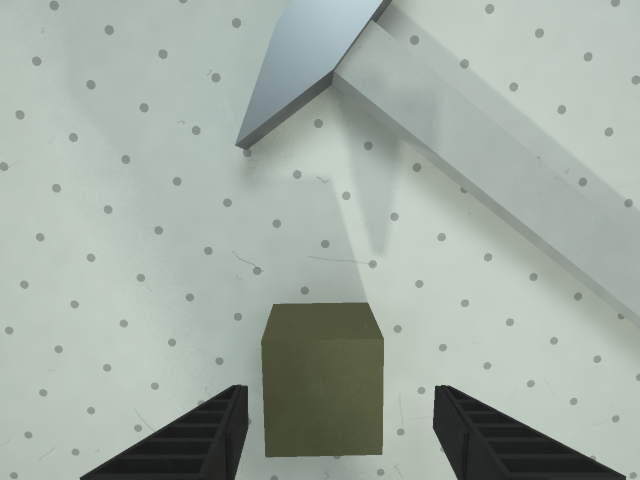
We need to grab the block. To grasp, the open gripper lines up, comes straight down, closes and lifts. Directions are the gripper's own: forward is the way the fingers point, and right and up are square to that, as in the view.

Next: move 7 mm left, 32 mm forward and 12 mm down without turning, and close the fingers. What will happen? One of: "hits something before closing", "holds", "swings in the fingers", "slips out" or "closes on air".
holds

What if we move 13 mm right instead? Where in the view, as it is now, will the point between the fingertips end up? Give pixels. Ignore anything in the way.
(377, 406)

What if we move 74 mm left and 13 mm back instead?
(105, 430)

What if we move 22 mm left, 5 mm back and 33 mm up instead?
(275, 320)
